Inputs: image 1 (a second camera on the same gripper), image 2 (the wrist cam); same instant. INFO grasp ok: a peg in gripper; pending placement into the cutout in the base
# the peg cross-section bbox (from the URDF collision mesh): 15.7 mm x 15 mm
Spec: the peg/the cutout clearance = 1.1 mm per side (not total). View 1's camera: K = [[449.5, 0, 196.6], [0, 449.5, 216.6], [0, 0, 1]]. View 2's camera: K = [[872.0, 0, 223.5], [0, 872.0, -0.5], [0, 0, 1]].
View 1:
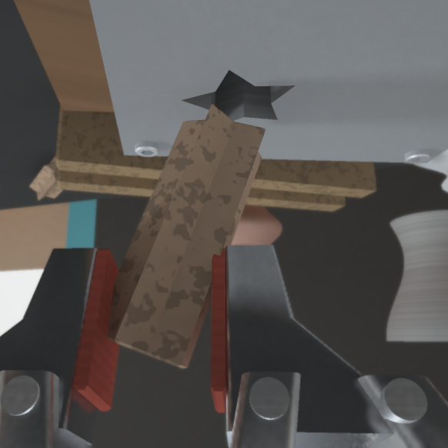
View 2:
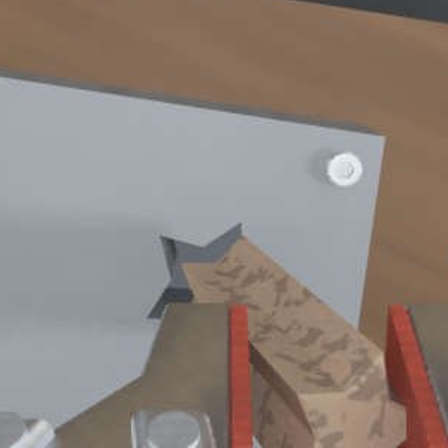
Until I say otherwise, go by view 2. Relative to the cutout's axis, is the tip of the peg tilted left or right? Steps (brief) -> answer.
Tip at (224, 291)
30 mm back along its center line: (317, 389)
If it were straight, that would be at (224, 369)
The difference has a component of 94.0 px right
At about 9.28 px/mm, that's 94.0 / 9.28 = 10.1 mm
Its rear end leans asin(10.1 / 30) = 20° that way, so its tip points left
Answer: Left
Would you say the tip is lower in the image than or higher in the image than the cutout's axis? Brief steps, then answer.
Tip at (224, 291), cutout at (209, 285)
Gap along the axis ≈ 5.3 mm
Pushed straight in, it lands at (224, 281)
Its miss has a component of 4.6 px toward the top of the picture
Scale that way ≈ 6.91 px/mm
Offset = 4.6 / 6.91 = 0.7 mm
Answer: Higher
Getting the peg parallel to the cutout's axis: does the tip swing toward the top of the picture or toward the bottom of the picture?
Down
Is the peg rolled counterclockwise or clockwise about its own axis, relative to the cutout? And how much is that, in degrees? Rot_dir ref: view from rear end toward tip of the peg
Counterclockwise, 9 degrees
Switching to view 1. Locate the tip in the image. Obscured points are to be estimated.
(227, 132)
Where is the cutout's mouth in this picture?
(239, 102)
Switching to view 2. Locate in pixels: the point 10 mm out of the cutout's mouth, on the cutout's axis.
(208, 305)
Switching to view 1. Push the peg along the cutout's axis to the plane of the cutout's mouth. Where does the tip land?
(227, 104)
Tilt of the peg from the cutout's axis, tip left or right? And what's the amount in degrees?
Right, 20 degrees
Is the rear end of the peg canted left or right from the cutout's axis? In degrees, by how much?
Left, 20 degrees
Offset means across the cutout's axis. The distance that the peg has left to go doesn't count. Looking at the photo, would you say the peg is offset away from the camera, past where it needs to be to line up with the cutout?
Yes
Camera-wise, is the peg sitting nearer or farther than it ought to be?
farther
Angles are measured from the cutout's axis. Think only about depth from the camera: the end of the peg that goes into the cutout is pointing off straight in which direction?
Away from the camera
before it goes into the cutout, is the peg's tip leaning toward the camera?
no
